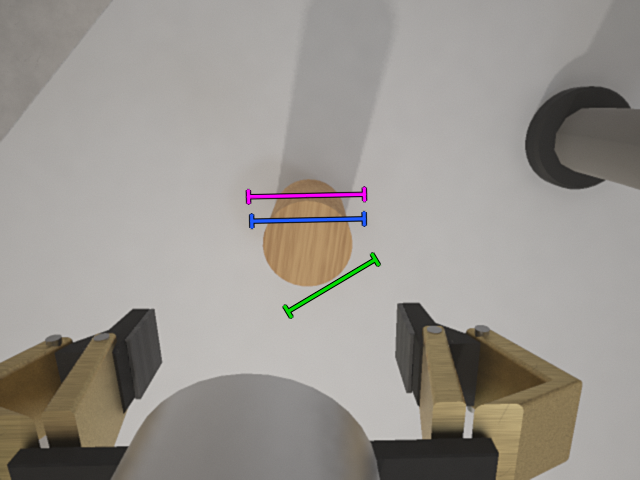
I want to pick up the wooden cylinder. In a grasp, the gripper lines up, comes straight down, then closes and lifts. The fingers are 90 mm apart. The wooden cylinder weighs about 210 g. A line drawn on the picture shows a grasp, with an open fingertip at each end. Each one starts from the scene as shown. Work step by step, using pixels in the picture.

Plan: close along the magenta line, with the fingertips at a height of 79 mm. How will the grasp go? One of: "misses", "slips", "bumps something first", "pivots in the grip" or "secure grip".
Open fingertips: (248, 196) and (364, 194)
Way in: clear.
The fingers overlap it by 18 mm from their tips.
They meet a corner or a slope.
That's too steep for friction to hold.
Answer: slips

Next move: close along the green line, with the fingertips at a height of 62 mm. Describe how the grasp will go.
Open fingertips: (287, 311) and (375, 259)
Way in: clear.
Between the pads: nothing. They close 6 mm to the side of it.
Answer: The fingers miss it, and close on air.
